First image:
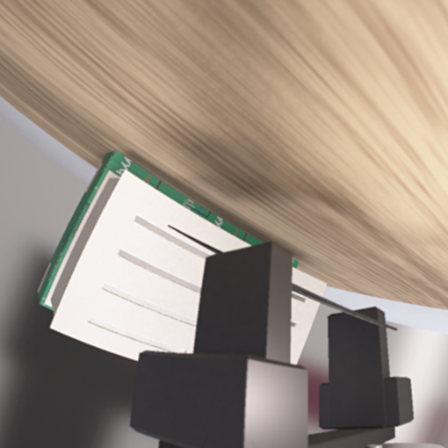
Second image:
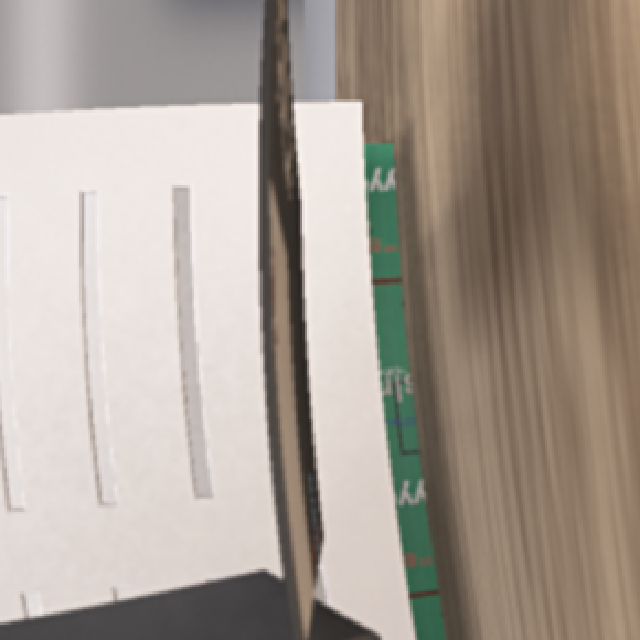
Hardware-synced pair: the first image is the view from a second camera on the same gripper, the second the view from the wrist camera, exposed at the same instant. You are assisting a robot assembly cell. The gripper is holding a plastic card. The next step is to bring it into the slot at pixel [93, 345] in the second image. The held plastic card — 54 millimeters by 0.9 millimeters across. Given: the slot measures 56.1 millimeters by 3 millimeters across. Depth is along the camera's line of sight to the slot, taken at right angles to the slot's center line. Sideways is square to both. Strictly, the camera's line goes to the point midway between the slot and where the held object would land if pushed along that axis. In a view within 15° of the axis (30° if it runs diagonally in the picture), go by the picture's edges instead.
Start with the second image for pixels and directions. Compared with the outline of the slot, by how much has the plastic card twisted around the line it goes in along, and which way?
Clockwise, 2°.
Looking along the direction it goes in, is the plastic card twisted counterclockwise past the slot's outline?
No.
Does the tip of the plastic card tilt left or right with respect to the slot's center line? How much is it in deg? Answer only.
right, 5 degrees
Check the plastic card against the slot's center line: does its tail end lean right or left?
left
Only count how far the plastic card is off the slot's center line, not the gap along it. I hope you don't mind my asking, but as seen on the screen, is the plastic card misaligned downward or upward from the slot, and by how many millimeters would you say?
Downward, 2.1 mm
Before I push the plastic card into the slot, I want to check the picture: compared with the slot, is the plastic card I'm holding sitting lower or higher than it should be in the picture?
lower
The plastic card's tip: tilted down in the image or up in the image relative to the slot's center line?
down
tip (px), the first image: [215, 252]
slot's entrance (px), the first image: [153, 307]
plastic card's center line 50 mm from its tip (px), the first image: [276, 281]
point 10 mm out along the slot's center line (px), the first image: [160, 313]
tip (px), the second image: [306, 367]
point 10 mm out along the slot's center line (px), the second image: [82, 341]
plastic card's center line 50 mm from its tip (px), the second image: [290, 316]
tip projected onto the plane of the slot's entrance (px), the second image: [300, 372]
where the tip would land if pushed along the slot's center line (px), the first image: [195, 245]
